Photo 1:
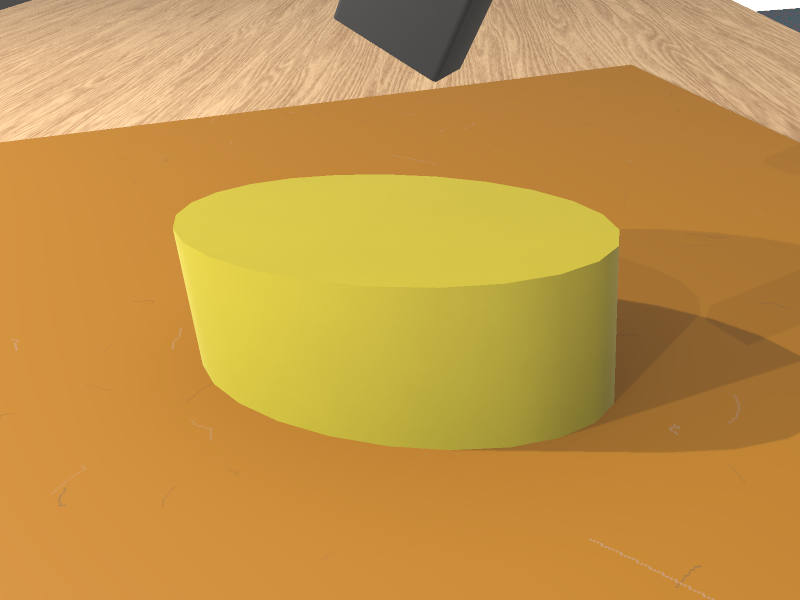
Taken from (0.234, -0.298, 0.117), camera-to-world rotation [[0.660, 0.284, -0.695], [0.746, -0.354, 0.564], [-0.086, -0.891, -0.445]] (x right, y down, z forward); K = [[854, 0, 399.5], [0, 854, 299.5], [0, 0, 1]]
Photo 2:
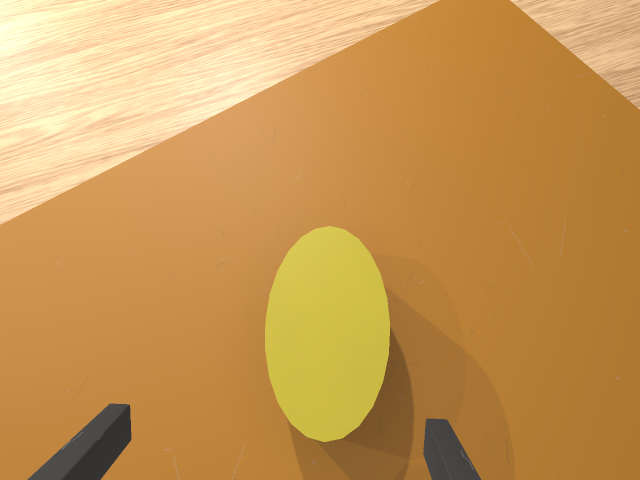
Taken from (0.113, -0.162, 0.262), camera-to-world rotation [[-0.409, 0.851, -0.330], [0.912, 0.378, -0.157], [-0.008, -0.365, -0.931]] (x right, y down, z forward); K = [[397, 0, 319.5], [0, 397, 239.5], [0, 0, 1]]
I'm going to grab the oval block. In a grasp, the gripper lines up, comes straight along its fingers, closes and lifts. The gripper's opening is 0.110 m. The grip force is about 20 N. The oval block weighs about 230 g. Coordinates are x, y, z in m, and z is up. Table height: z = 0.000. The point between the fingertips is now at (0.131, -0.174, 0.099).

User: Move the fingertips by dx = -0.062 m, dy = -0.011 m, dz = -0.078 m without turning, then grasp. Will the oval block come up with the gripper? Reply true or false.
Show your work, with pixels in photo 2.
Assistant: Open fingertips: (230, 305) and (409, 313)
Their height above the table: 0.021 m
Way in: clear.
The fingers overlap it by 0.028 m from their tips.
Width at the pads: 0.068 m
Once gripped, the pads press on it head-on.
Weight: about 230 g
Center of mass: (327, 329)
The pads can hold that.
Answer: true

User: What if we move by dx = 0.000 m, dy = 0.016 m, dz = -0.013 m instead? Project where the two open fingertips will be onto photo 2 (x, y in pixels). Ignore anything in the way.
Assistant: (178, 438) and (455, 452)

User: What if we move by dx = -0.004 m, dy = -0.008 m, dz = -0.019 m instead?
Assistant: (141, 402) and (399, 414)
